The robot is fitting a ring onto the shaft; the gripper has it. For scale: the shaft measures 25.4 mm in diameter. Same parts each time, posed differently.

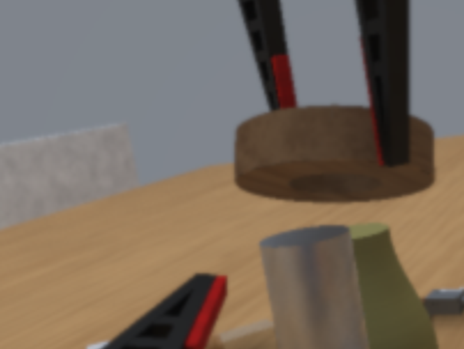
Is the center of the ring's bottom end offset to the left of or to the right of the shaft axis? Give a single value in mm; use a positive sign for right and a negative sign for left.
11

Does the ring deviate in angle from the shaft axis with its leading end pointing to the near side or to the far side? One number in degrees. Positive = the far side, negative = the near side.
-20

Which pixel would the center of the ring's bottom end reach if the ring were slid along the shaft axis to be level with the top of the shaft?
(342, 226)

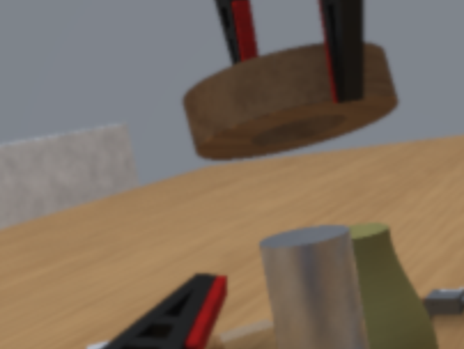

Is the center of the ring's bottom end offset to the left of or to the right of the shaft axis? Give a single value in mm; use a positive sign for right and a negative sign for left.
3

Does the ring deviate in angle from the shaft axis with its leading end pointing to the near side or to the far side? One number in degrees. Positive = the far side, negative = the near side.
-14

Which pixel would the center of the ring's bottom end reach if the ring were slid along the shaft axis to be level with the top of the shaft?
(316, 233)

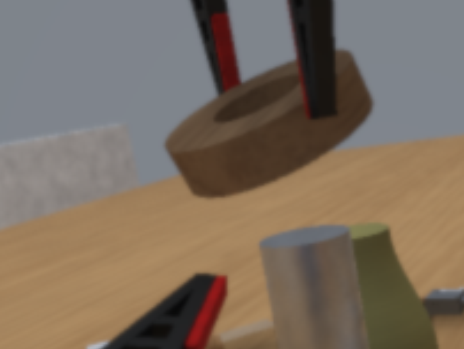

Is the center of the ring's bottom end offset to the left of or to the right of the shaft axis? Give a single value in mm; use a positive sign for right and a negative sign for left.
-2

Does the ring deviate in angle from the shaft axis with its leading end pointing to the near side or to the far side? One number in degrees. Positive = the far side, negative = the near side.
13

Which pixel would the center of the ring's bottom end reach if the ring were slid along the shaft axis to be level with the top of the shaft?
(297, 233)

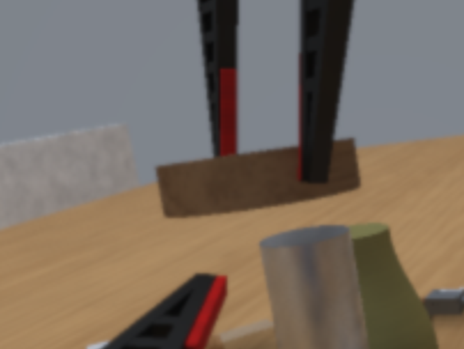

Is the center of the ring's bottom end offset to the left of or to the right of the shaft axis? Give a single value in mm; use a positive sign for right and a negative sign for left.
-9

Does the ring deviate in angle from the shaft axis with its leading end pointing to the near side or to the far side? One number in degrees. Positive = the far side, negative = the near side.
-4

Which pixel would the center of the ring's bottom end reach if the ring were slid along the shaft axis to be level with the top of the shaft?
(270, 235)

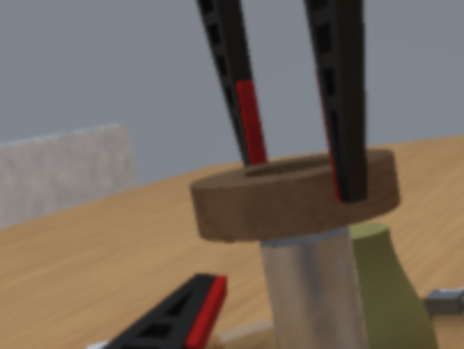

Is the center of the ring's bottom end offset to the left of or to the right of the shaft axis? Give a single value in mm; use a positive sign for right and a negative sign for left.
0

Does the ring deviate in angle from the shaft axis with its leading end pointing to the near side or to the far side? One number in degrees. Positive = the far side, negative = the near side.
0

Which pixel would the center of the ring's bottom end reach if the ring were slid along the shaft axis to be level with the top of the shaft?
(304, 235)

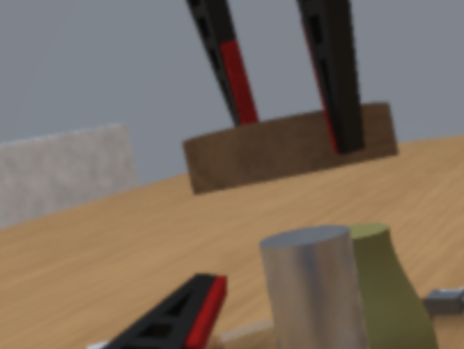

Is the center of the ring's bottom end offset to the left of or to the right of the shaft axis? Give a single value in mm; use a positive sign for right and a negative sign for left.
1

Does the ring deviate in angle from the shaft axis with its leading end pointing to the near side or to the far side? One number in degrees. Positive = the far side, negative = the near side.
-6

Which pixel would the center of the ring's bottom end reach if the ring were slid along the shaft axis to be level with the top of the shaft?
(308, 237)

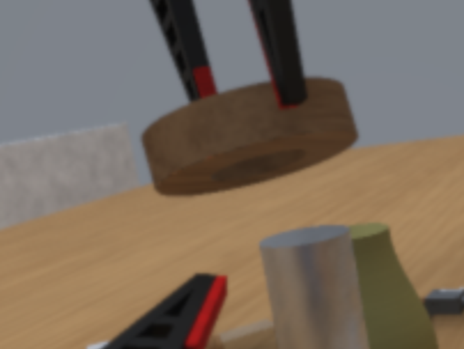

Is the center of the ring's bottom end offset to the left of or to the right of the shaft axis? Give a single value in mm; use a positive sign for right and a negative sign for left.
-9

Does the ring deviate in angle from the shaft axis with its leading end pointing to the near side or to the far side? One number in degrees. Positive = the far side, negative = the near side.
-16

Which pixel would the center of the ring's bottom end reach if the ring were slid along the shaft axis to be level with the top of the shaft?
(273, 241)

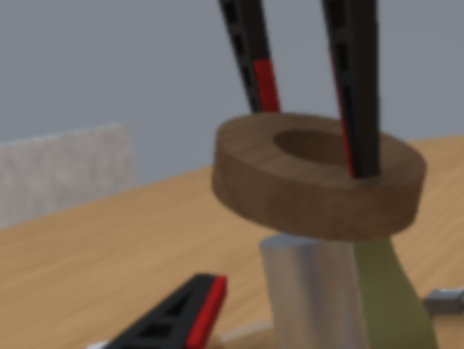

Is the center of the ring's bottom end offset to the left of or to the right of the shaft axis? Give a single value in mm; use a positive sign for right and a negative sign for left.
5

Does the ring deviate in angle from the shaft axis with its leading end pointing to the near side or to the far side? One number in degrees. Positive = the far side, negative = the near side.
16

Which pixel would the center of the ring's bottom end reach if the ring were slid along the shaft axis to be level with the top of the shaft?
(322, 234)
